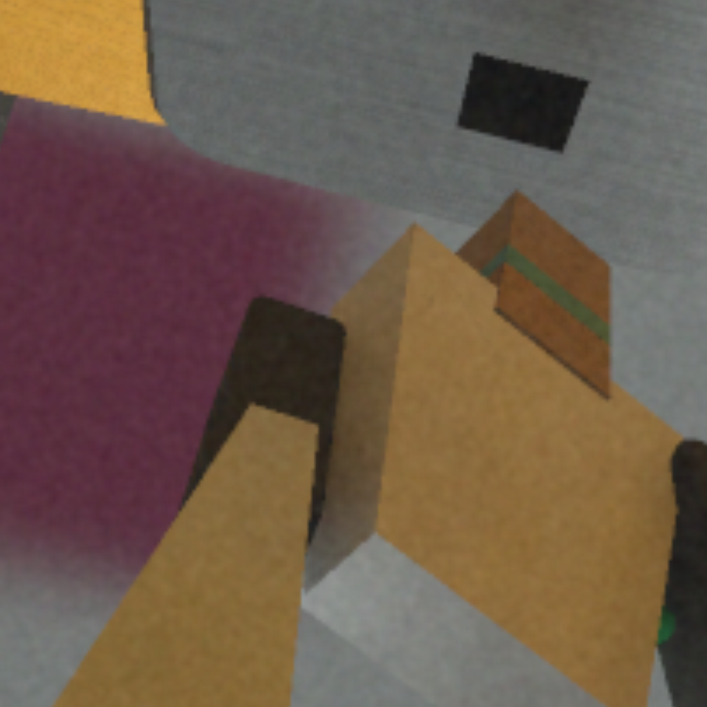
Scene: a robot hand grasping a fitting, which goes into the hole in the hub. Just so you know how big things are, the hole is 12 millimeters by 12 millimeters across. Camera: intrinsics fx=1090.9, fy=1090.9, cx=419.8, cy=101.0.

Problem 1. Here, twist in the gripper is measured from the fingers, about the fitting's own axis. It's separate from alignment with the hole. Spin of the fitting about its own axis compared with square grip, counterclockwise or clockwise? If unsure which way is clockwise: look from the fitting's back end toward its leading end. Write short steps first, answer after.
Across its leading end, its midline runs from (489, 225) to (560, 282)
Square in the fingers, that would run from (482, 236) to (568, 272)
So it's rolled about 18° clockwise
Answer: clockwise

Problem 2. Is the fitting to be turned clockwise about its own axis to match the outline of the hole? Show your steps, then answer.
Across its leading end, its midline runs from (489, 225) to (560, 282)
Matched to the hole, that would run from (479, 241) to (570, 266)
So it's rolled about 26° clockwise
Answer: no

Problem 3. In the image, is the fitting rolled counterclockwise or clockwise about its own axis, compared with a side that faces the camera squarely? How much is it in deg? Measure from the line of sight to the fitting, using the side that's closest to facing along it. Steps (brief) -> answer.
Across its leading end, its midline runs from (489, 225) to (560, 282)
Square to the camera, that would run from (478, 247) to (572, 261)
So it's rolled about 34° clockwise
Answer: clockwise, 34 degrees

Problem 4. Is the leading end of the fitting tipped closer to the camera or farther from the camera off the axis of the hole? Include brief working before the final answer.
If it were straight, the fitting would be seen about 55° from end-on
It's seen about 29° from end-on
Its back end leans 55 - 29 = 26° closer to the camera, so its leading end points farther from the camera
Answer: farther

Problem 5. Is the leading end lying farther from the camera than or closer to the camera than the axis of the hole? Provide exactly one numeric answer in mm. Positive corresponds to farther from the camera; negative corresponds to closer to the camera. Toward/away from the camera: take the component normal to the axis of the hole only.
4.8

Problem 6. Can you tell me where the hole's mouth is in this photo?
(520, 104)

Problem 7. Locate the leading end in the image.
(525, 254)

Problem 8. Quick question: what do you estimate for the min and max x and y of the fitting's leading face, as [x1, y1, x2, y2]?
[459, 194, 592, 311]

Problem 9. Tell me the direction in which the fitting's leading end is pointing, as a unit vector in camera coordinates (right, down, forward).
[0.16, -0.36, 0.92]

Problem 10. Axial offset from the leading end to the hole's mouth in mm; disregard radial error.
15.2 mm

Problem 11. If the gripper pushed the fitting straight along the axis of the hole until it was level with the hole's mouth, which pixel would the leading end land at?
(545, 139)

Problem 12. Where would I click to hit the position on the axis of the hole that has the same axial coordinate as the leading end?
(496, 219)

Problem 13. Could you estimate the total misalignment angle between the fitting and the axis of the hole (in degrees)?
26 degrees
